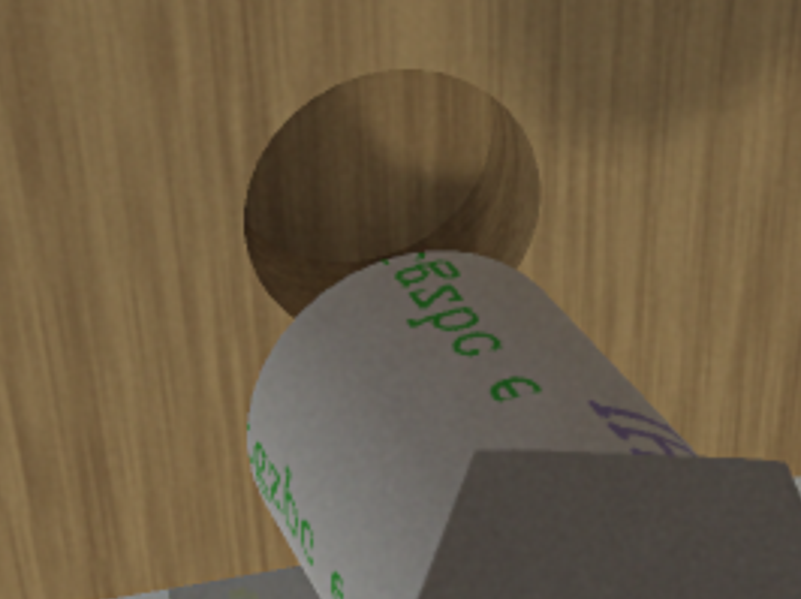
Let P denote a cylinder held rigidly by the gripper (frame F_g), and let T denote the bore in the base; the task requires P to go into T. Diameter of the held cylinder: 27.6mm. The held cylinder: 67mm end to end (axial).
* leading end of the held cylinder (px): [418, 414]
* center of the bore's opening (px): [395, 213]
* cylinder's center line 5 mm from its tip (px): [441, 444]
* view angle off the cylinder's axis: 35 degrees
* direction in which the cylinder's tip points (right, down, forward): [-0.42, -0.54, 0.73]
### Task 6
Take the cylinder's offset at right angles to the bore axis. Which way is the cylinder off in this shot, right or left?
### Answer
It's off to the left.
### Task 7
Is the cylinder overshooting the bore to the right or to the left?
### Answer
left
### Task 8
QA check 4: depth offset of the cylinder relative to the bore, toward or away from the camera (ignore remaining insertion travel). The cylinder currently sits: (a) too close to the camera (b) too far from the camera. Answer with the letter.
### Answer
a
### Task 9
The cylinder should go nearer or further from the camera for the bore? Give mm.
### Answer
Further, 2.7 mm.
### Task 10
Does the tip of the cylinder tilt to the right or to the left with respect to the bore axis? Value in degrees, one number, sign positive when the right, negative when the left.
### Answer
-7
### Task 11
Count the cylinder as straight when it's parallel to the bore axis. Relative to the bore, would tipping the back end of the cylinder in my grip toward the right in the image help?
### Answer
No
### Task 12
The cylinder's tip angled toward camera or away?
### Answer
away
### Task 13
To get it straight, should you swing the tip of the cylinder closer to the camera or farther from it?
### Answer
closer
